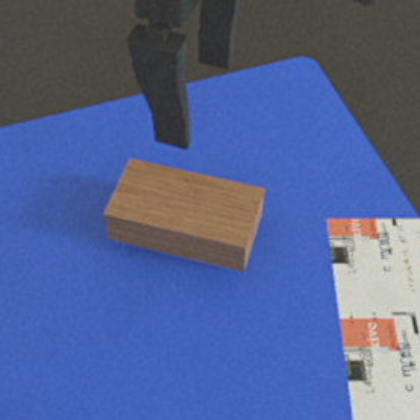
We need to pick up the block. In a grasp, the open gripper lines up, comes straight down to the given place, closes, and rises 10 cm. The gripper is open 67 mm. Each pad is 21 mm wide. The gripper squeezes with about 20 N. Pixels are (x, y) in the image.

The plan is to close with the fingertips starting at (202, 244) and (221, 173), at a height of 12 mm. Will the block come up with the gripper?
No.
